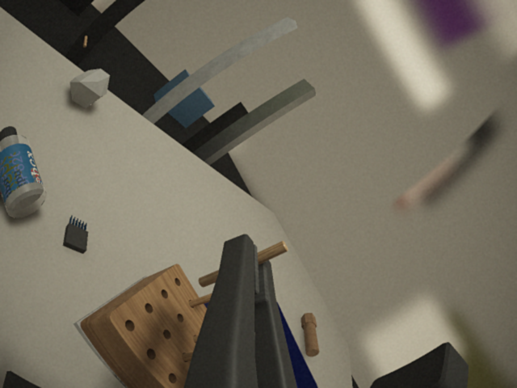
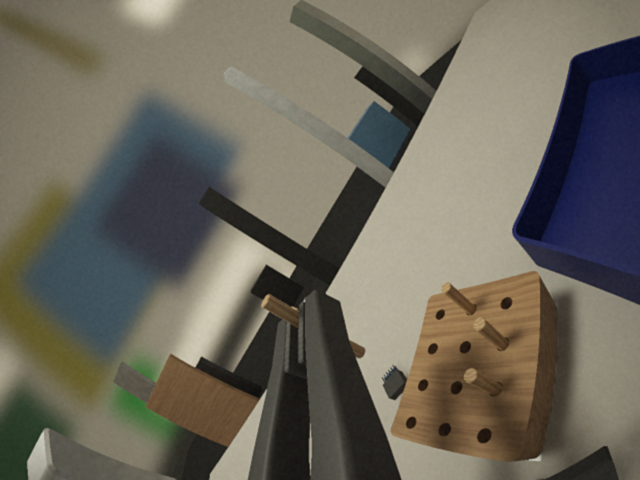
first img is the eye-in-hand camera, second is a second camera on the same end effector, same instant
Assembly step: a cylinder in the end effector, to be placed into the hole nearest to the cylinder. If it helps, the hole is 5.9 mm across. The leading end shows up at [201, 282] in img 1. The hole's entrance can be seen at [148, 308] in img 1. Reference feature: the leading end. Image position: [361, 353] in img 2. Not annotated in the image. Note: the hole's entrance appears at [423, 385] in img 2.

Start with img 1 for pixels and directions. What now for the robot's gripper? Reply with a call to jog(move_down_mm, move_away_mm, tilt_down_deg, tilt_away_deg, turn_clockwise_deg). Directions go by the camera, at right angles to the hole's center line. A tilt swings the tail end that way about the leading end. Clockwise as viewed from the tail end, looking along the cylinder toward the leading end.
jog(3.3, -1.3, 0, 0, 0)
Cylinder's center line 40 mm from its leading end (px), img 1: [280, 248]
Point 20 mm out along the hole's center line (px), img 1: [174, 299]
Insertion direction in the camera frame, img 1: [-0.88, 0.46, 0.14]
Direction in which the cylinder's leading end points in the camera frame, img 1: [-0.88, 0.46, 0.14]
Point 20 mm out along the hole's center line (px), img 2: [395, 373]
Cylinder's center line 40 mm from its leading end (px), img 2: [271, 304]
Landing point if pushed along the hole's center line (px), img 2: [419, 380]
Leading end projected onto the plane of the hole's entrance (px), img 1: [148, 302]
